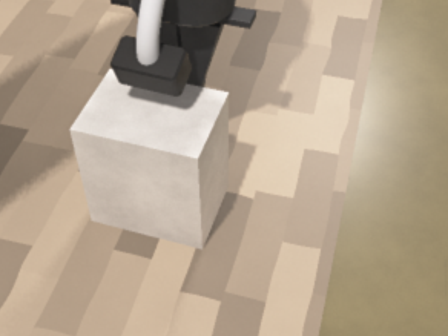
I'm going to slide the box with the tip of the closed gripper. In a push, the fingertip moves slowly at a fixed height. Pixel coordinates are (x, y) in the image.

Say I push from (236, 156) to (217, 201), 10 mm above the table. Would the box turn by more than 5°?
Yes.
